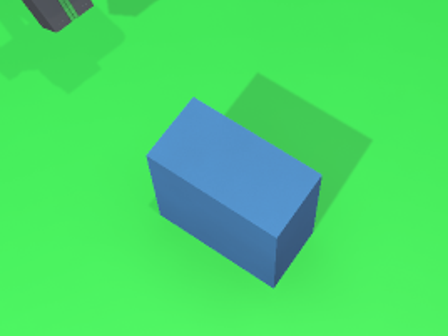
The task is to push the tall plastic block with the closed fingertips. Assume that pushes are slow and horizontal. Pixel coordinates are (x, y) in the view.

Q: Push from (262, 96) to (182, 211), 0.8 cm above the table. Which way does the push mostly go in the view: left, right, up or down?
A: down

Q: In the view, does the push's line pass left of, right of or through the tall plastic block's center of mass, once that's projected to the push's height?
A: Left of it

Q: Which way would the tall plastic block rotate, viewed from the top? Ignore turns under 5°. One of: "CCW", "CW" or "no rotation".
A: CCW
